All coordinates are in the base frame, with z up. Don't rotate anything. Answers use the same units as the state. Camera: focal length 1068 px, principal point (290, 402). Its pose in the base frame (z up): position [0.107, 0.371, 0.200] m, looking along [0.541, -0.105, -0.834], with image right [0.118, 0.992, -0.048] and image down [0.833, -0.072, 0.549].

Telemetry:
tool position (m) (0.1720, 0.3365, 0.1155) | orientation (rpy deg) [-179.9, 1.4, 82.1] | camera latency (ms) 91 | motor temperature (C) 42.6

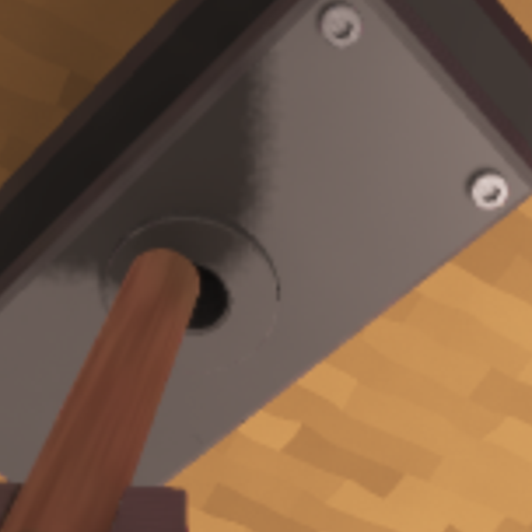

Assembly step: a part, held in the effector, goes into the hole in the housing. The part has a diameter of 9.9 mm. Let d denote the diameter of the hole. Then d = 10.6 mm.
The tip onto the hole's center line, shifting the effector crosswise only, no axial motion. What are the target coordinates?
(0.1768, 0.3388, 0.1155)

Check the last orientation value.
[-179.9, 1.4, 82.1]
